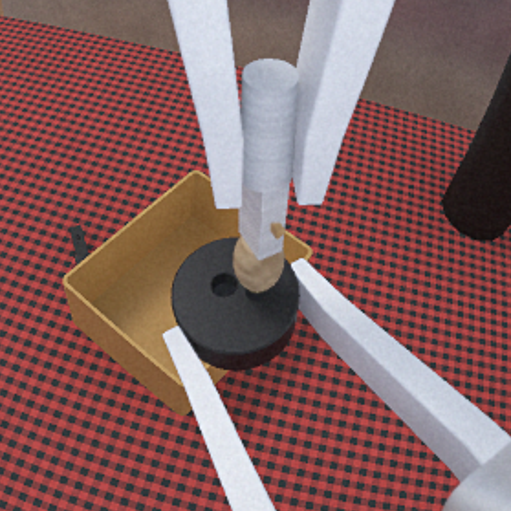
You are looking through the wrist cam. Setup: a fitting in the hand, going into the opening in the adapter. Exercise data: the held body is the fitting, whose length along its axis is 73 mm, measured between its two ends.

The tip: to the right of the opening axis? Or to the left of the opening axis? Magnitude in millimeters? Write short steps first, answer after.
Tip at (256, 291), opening at (224, 284)
Gap along the axis ≈ 0.9 mm
Pushed straight in, it lands at (256, 293)
Its miss has a component of 31.7 px right
Scale that way ≈ 3.53 px/mm
Offset = 31.7 / 3.53 = 9.0 mm
Final answer: 9.0 mm right

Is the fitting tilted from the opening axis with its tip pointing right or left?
left

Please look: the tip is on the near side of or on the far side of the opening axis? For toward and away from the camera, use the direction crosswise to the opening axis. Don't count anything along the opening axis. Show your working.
Tip at (256, 291), opening at (224, 284)
Gap along the axis ≈ 0.9 mm
Pushed straight in, it lands at (256, 293)
Its miss has a component of 10.4 px to the near side
Scale that way ≈ 3.2 px/mm
Offset = 10.4 / 3.2 = 3.2 mm
Final answer: near side

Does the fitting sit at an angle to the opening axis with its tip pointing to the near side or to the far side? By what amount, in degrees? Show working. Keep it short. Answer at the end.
Tip at (256, 291)
50 mm back along its center line: (265, 162)
If it were straight, that would be at (256, 193)
The difference has a component of 32.0 px to the far side
At about 3.85 px/mm, that's 32.0 / 3.85 = 8.3 mm
Its back end leans asin(8.3 / 50) = 10° that way, so its tip points to the near side
Final answer: 10° to the near side

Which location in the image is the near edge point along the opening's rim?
(224, 296)

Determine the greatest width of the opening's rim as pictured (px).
27

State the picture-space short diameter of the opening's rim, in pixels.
24

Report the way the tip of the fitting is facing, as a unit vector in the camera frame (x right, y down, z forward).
[0.01, 0.70, 0.71]

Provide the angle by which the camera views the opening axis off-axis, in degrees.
25

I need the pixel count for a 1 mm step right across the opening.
3.5

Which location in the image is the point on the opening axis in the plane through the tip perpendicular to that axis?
(224, 283)
